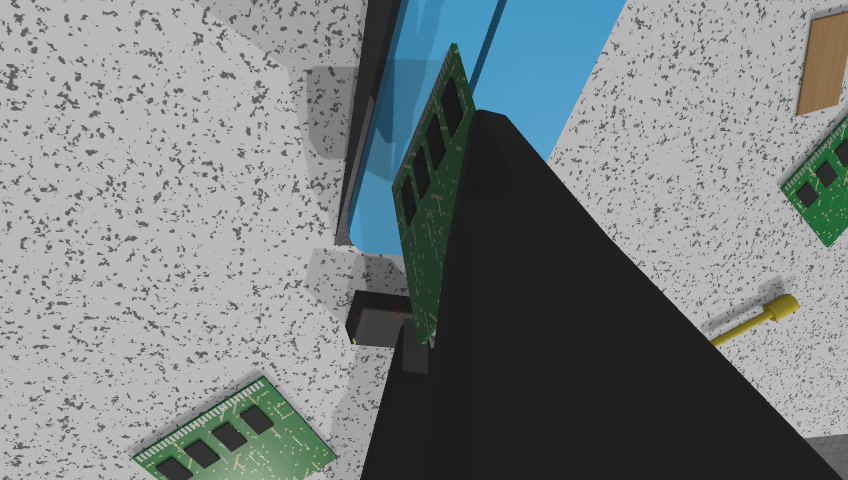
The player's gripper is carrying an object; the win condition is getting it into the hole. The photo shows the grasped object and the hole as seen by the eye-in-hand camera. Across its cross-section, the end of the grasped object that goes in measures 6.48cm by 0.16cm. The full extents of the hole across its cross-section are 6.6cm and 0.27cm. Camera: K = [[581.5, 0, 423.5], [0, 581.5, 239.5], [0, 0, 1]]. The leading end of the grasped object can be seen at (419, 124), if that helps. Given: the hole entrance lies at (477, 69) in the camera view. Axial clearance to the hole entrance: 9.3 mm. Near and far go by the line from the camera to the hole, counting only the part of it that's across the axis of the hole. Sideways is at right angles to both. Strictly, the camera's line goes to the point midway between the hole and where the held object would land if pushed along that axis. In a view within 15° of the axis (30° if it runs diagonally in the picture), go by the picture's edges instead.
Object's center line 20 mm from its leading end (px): (430, 172)
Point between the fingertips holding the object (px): (445, 238)
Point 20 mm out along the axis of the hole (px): (497, 100)
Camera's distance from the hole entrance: 19.9 cm
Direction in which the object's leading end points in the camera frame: [-0.16, -0.83, 0.53]
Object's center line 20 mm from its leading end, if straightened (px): (434, 160)
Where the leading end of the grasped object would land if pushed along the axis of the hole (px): (413, 109)
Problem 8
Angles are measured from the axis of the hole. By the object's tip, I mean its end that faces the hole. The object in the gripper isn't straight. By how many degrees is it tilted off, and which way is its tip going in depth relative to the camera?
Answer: 10°, tip toward the camera
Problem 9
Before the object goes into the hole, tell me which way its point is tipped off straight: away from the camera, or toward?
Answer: Toward
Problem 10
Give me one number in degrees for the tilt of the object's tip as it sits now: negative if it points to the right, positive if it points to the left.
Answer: -9°
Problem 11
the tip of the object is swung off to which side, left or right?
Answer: right
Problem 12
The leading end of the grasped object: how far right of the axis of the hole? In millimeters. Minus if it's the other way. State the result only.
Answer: -24.7
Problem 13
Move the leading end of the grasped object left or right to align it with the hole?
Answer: Right
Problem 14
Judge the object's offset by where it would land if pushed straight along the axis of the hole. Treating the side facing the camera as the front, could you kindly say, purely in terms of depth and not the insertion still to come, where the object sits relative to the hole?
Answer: Behind it
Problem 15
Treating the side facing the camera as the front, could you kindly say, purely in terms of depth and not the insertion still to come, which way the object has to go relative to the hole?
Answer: Toward the front
